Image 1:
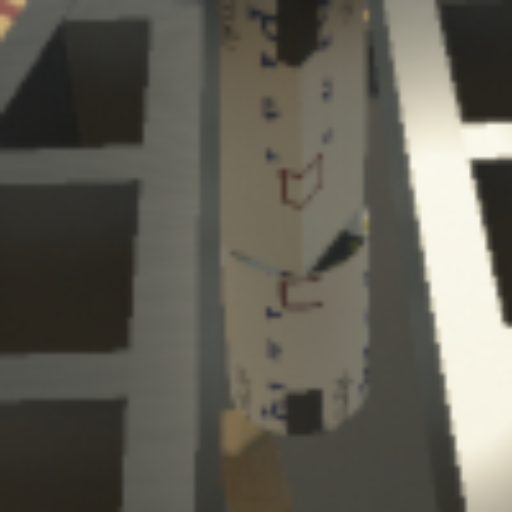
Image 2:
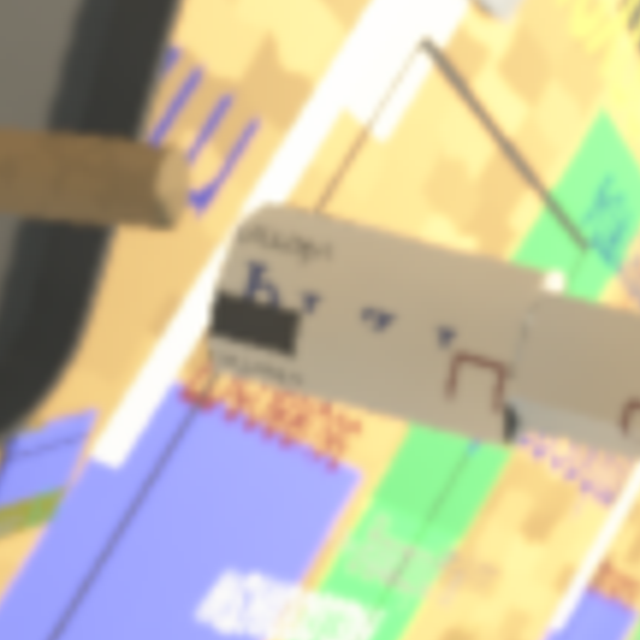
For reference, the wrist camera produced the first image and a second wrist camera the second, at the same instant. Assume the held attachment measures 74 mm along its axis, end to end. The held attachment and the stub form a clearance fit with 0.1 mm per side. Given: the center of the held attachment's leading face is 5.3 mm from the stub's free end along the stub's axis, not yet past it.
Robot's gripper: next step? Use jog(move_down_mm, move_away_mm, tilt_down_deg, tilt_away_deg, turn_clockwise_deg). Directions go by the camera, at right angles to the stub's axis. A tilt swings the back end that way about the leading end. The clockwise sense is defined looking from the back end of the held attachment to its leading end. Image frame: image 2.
jog(-6.3, -2.1, -8, 0, 0)
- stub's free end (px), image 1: (239, 430)
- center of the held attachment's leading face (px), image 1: (298, 384)
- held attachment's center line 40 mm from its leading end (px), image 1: (290, 65)
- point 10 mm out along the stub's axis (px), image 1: (220, 364)
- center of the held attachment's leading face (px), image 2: (244, 285)
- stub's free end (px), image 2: (173, 189)
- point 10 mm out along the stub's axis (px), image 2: (308, 204)
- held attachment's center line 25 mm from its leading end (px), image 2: (573, 371)
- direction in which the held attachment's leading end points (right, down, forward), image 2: [-0.97, -0.24, 0.09]
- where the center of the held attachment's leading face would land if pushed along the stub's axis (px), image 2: (173, 277)
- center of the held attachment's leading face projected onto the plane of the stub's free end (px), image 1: (306, 419)

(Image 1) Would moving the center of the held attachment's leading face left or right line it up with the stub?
left

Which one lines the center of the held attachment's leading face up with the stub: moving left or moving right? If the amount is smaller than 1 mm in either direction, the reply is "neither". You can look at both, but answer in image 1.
left
